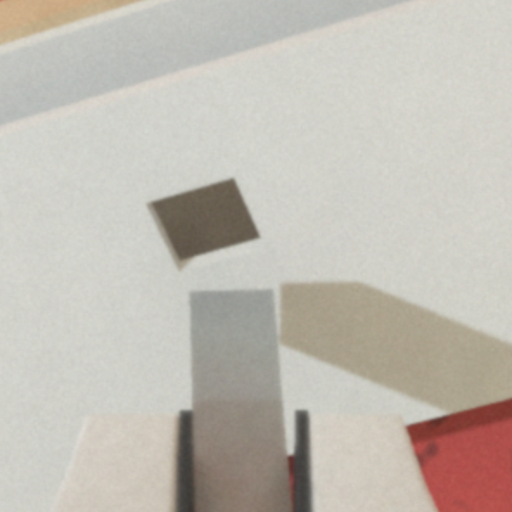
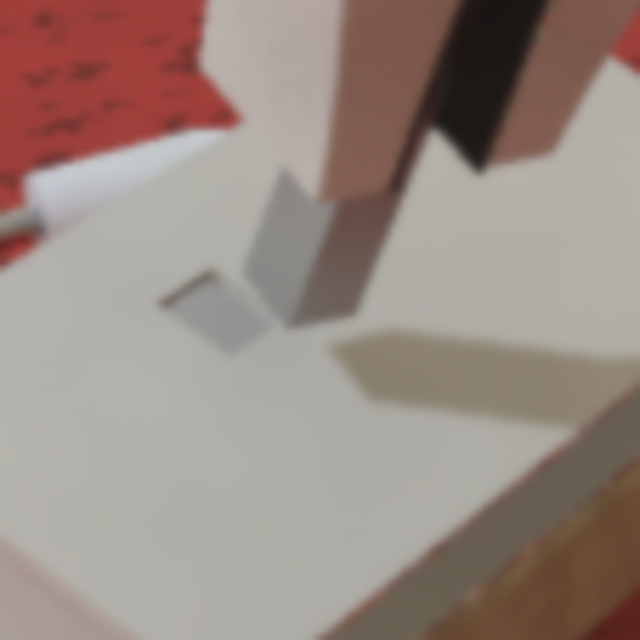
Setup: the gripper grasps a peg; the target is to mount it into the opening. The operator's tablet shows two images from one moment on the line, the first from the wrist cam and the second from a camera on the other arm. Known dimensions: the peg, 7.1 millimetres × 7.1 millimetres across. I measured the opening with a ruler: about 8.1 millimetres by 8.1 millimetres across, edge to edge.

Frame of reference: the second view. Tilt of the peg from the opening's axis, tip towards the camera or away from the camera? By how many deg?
towards, 1 degree
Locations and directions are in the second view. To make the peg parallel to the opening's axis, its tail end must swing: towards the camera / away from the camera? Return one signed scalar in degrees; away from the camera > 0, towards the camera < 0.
-1
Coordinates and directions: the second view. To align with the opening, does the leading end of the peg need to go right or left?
left
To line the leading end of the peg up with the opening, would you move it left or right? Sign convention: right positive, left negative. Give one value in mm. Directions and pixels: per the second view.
-5.6
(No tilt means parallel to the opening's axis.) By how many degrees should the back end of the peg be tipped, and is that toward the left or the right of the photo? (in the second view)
2°, toward the left.
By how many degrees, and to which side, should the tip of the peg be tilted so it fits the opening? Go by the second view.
2° to the right
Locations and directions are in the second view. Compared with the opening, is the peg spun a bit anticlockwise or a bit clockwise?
clockwise
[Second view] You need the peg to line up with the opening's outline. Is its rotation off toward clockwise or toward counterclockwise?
It's off toward clockwise.
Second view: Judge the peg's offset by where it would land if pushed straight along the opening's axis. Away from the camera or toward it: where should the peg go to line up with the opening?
Away from it
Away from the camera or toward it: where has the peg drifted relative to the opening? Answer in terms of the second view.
Toward it
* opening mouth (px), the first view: (206, 225)
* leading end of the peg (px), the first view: (231, 320)
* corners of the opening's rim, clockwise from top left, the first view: (145, 203), (234, 177), (265, 247), (179, 272)
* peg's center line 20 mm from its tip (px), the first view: (240, 492)
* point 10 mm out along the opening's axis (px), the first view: (203, 300)
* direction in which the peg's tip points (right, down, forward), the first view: [-0.04, -0.59, 0.80]
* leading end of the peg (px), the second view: (297, 297)
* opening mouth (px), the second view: (221, 311)
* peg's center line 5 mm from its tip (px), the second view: (315, 250)
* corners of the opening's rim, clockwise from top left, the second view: (155, 304), (212, 266), (287, 318), (230, 356)
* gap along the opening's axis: 5.8 mm
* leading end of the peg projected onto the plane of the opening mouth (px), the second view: (279, 350)
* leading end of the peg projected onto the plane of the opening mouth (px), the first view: (232, 277)
